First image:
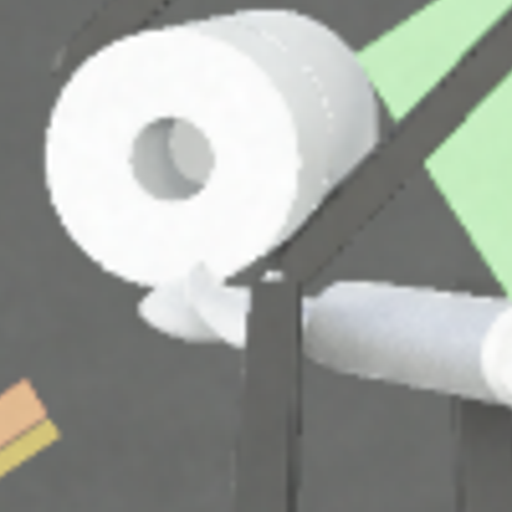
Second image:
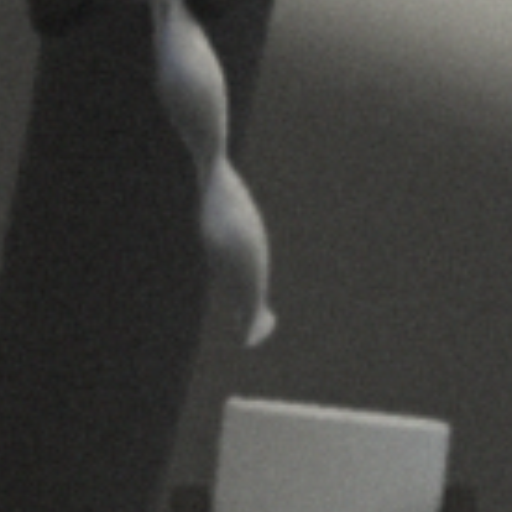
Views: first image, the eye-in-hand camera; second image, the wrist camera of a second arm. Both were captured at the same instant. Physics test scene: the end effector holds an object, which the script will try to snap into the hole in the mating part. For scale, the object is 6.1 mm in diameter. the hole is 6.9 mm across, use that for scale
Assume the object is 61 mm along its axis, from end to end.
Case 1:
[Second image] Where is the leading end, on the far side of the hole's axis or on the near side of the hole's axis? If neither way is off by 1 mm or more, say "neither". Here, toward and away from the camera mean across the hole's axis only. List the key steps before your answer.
The second image: leading end at [257, 331], hole at [337, 411]
The first image: leading end at [174, 296], hole at [170, 160]
Let g be the gap along the axis, d the offset away from the second image's camera, and s the offset to the right in the second image
s ≈ -8.2 mm
In the second image it looks 6.6 mm out along the axis: 1.0 g + 0.02 d = 6.6
In the first image it looks 3.7 mm out along the axis: 0.24 g + 0.9 d + 0.37 s = 3.7
Solving: g = 6.5 mm, d = 5.8 mm
=> Far side
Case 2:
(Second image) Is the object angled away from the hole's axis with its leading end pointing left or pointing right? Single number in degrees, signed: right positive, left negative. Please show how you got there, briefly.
Leading end at [257, 331]
30 mm back along its center line: [174, 32]
If it were straight, that would be at [293, 15]
The difference has a component of 108.9 px left
At about 10.95 px/mm, that's 108.9 / 10.95 = 9.9 mm
Its tail end leans asin(9.9 / 30) = 19° that way, so its leading end points right
=> 19
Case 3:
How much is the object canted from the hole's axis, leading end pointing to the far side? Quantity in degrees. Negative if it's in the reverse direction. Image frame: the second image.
27
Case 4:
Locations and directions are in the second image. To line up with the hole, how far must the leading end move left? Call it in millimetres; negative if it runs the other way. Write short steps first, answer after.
Leading end at [257, 331], hole at [337, 411]
Gap along the axis ≈ 6.5 mm
Pushed straight in, it lands at [249, 400]
Its miss has a component of 88.5 px left
Scale that way ≈ 10.84 px/mm
Offset = 88.5 / 10.84 = 8.2 mm
=> -8.2
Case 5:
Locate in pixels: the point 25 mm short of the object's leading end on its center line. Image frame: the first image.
[297, 317]
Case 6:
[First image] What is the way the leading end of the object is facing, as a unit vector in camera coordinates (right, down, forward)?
[-0.42, -0.02, 0.91]
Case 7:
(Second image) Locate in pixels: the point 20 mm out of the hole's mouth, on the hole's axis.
[361, 193]
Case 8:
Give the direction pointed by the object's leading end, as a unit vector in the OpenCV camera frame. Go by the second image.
[0.23, 0.86, 0.46]
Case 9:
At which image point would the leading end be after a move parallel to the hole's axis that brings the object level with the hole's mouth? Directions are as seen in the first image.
[192, 285]
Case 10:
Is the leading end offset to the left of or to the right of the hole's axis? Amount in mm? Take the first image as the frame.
1.7 mm right
